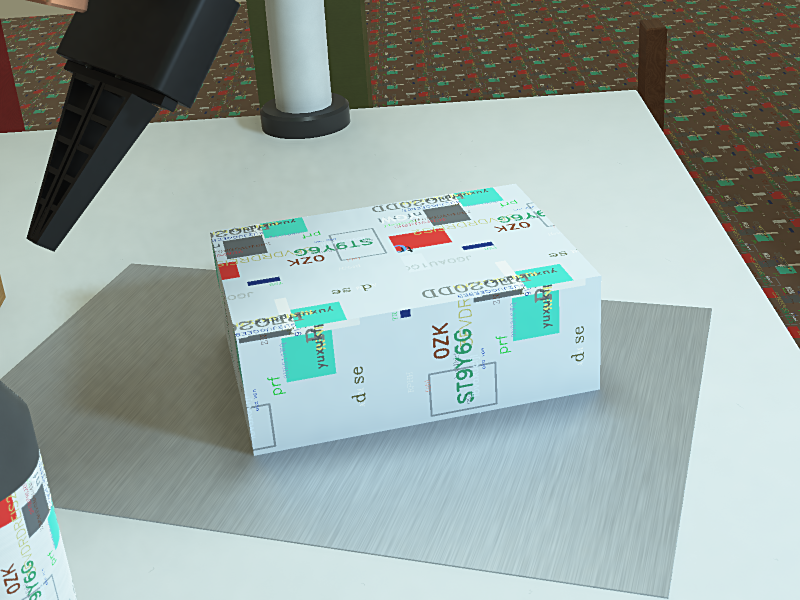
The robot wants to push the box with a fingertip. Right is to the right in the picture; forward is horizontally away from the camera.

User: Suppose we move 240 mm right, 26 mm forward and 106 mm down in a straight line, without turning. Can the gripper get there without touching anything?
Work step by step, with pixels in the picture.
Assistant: Path of the gripper's tip: [40, 245] to [481, 361]
Height above the table: 124 mm to 19 mm
After 111 mm, a finger hits the box at [248, 302].
Answer: No
